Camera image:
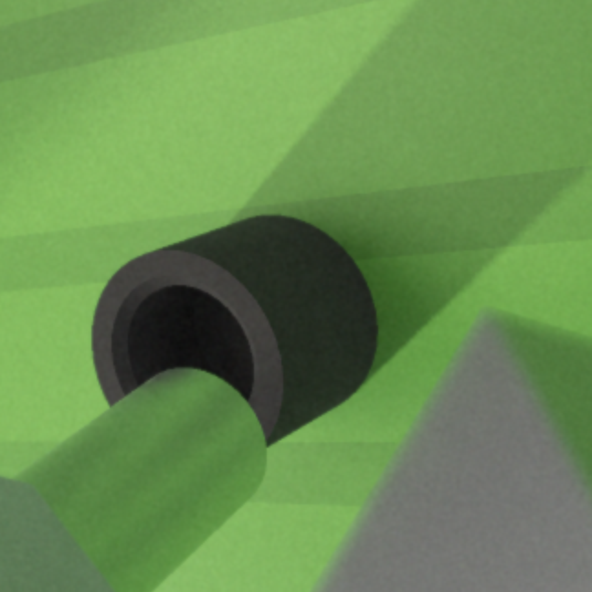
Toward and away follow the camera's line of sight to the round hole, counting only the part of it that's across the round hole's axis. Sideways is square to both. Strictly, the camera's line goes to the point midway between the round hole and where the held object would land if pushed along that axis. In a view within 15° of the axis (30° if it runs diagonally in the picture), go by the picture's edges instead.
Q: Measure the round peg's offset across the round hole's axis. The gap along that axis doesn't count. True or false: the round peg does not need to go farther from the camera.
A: False

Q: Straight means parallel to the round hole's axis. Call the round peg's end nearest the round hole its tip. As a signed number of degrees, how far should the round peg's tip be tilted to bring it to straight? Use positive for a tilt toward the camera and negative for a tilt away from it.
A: +2°

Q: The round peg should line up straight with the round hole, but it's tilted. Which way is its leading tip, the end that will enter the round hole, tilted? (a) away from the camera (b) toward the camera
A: a

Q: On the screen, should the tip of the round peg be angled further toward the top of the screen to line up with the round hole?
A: No

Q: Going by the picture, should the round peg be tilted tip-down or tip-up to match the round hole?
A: tip-down

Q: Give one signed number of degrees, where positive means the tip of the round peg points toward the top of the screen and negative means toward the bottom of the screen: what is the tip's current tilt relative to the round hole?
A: 6

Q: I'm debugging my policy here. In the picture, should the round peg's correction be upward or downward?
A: Upward
